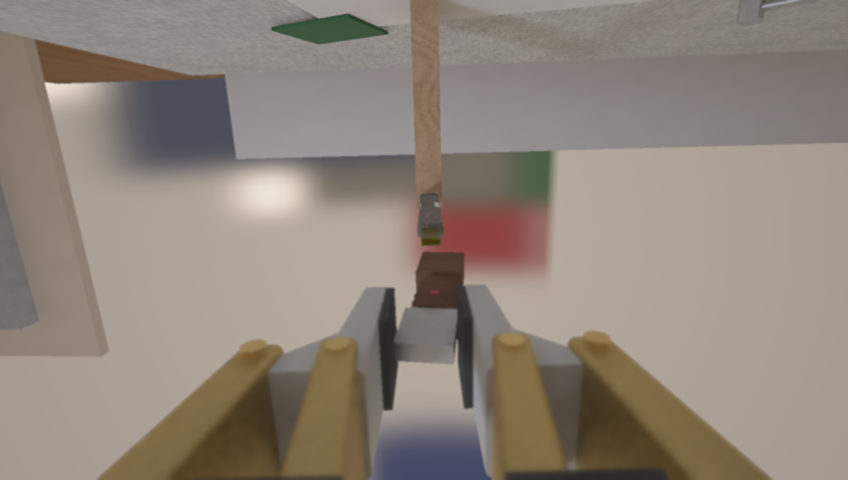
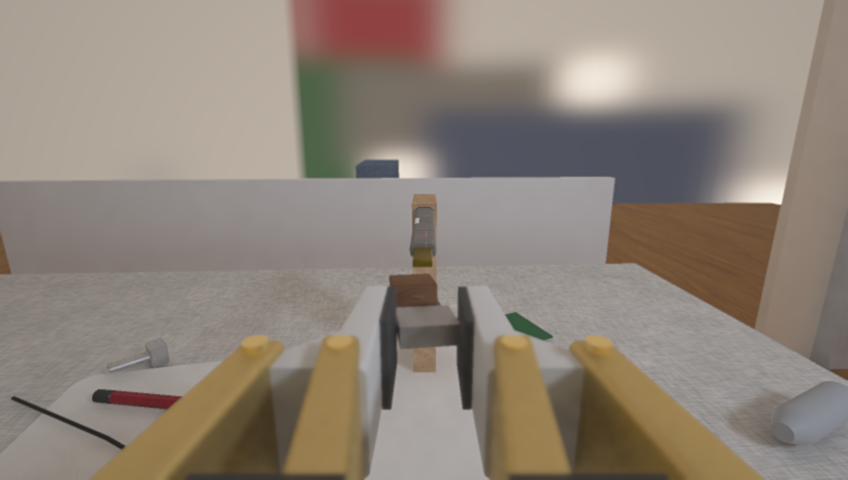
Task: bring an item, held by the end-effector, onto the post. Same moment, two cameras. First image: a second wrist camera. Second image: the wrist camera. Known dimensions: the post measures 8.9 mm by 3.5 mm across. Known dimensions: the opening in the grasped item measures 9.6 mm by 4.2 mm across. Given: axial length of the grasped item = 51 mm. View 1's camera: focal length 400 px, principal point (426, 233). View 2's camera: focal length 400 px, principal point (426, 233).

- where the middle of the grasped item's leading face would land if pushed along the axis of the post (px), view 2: (412, 263)
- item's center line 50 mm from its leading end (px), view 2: (429, 334)
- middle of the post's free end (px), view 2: (422, 264)
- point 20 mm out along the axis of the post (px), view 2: (422, 279)
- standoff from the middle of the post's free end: 2.93 cm
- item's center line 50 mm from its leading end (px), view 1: (424, 350)
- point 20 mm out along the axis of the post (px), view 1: (431, 255)
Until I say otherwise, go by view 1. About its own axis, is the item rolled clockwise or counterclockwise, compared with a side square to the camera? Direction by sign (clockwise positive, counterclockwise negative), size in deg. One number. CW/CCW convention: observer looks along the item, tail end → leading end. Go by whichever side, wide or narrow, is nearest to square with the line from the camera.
-12.7
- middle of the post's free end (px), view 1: (431, 242)
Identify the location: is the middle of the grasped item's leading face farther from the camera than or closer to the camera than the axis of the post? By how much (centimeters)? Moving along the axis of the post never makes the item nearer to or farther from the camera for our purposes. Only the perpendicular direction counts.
farther, 0.08 cm
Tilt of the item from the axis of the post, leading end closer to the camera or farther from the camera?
closer
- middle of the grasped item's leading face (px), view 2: (410, 287)
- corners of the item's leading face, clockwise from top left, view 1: (422, 251), (464, 252), (464, 276), (423, 275)
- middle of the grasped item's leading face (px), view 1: (443, 264)
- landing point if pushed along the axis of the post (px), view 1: (440, 243)
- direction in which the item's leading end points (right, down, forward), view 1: [0.14, -0.36, 0.92]
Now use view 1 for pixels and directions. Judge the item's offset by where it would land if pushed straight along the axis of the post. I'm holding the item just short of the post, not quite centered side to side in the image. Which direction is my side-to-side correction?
Leftward.
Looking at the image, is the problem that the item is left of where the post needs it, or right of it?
It's right of it.
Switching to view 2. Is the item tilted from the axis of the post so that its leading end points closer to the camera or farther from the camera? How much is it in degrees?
farther, 8.2°
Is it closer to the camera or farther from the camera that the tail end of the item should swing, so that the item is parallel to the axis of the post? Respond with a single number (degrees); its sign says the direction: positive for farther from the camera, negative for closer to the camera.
8.2
